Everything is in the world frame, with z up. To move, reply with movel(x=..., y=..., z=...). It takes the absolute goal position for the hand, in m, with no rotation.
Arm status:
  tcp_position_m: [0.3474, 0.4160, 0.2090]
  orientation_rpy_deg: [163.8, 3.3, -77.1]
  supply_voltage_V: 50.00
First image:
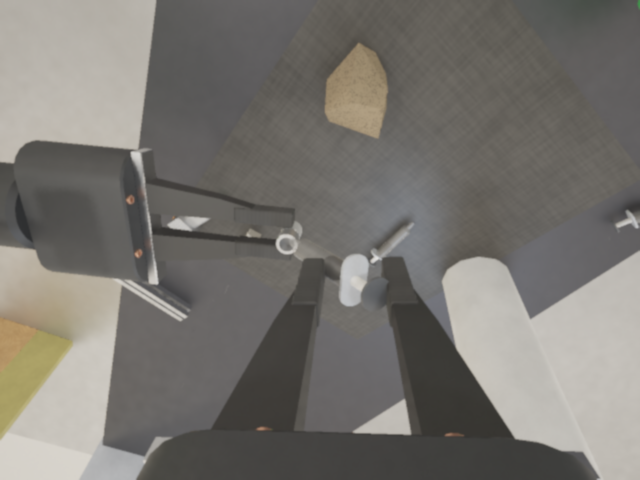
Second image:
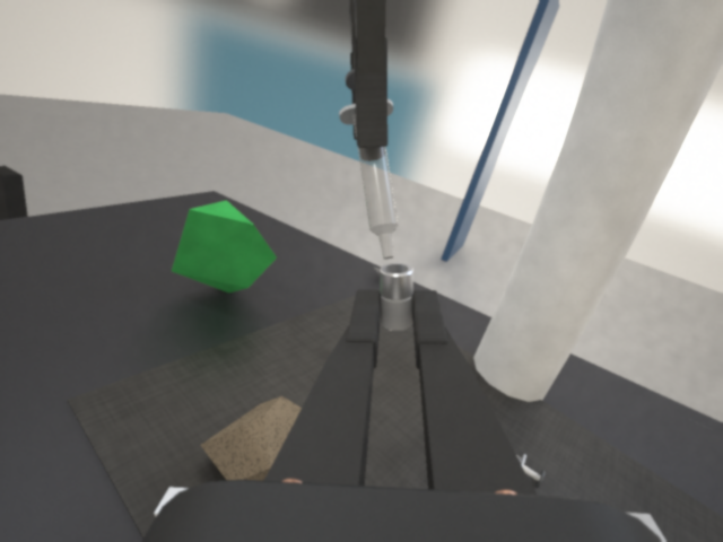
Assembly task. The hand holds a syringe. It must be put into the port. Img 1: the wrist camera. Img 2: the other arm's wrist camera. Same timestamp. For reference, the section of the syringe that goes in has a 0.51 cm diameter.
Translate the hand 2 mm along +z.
movel(x=0.3474, y=0.4160, z=0.2110)
